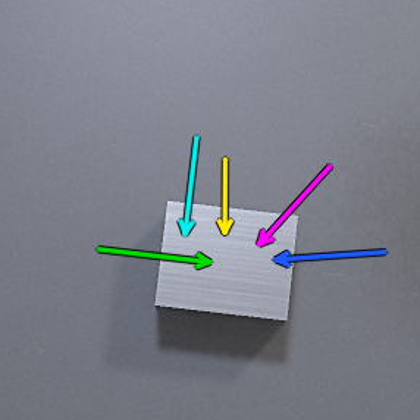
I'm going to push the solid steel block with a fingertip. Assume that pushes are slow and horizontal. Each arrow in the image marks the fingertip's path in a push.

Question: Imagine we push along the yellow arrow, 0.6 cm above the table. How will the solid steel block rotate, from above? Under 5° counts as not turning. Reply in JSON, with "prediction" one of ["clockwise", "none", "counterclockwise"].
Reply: {"prediction": "none"}
